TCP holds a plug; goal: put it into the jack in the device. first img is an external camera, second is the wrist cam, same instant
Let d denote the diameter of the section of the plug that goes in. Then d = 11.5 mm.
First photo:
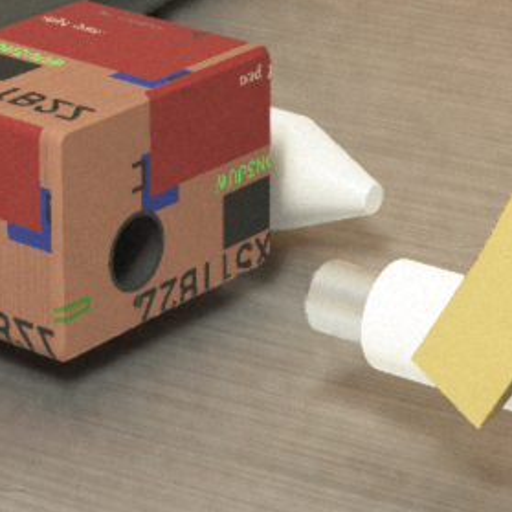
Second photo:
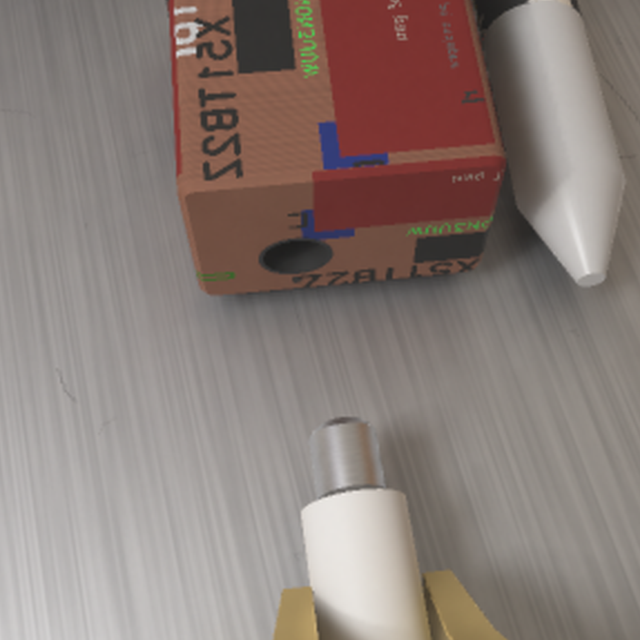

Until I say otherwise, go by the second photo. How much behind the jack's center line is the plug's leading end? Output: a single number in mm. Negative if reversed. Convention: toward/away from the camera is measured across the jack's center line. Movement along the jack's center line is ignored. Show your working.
The second photo: leading end at (340, 425), jack at (295, 256)
The first photo: leading end at (318, 292), jack at (136, 251)
Let g be the gap along the axis, d the offset away from the second photo's camera, and s the offset to the right in the second photo
s ≈ 4.7 mm
In the second photo it looks 29.5 mm out along the axis: 0.88 g + 0.48 d - 0.01 s = 29.5
In the first photo it looks -2.8 mm across the axis (down is positive): 0.85 d - 0.52 s = -2.8
Solving: g = 33.8 mm, d = -0.4 mm
Answer: -0.4

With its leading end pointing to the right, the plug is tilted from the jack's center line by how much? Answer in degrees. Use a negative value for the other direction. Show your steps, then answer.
Leading end at (340, 425)
30 mm back along its center line: (369, 605)
If it were straight, that would be at (362, 606)
The difference has a component of 7.1 px to the right
At about 6.37 px/mm, that's 7.1 / 6.37 = 1.1 mm
Its tail end leans asin(1.1 / 30) = 2° that way, so its leading end points to the left
Answer: -2

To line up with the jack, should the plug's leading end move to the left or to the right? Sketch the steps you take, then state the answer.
Leading end at (340, 425), jack at (295, 256)
Gap along the axis ≈ 33.8 mm
Pushed straight in, it lands at (320, 252)
Its miss has a component of 25.2 px to the right
Scale that way ≈ 5.4 px/mm
Offset = 25.2 / 5.4 = 4.7 mm
Answer: Left

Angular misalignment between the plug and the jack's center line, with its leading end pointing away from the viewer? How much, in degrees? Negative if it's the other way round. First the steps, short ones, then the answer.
If it were straight, the plug would be seen about 71° from end-on
It's seen about 71° from end-on
Its tail end leans 71 - 71 = 0°
Answer: 0
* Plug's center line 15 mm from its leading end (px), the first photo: (398, 316)
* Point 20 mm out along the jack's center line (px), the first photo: (231, 282)
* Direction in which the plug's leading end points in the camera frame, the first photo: [-0.80, -0.18, 0.57]
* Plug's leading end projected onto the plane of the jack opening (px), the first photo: (155, 239)
